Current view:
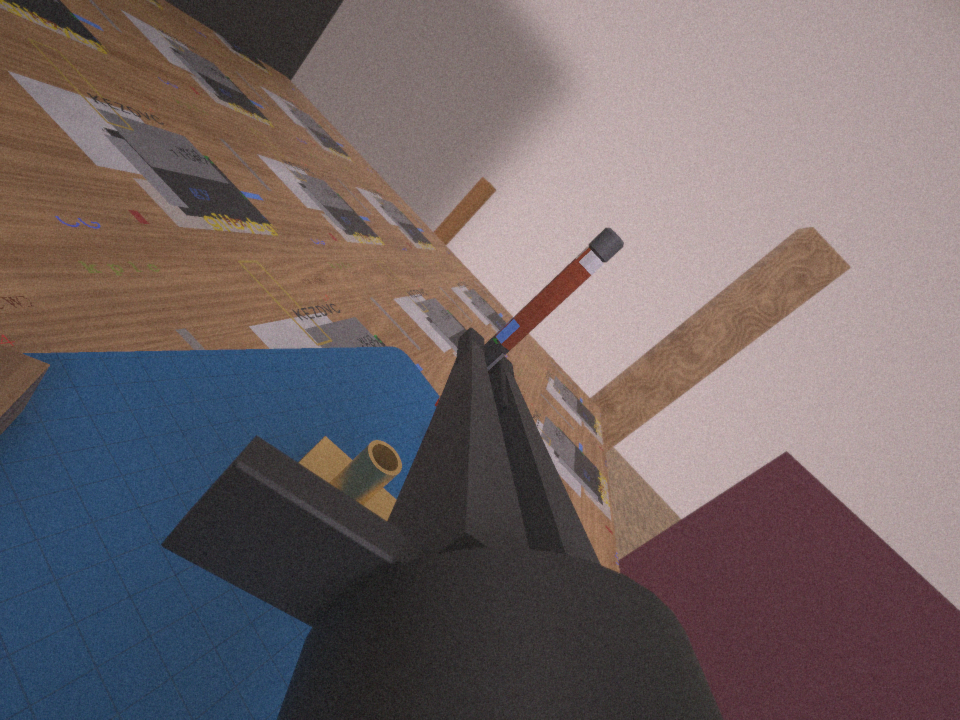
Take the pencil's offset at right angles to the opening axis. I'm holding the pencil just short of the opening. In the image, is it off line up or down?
up

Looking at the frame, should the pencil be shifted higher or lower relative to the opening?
Lower

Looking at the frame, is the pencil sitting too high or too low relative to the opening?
Too high

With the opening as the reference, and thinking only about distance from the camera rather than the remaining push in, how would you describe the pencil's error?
Further from the camera than the target

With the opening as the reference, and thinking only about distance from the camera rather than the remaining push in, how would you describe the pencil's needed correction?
Closer to the camera

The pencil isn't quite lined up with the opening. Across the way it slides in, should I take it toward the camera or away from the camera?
toward
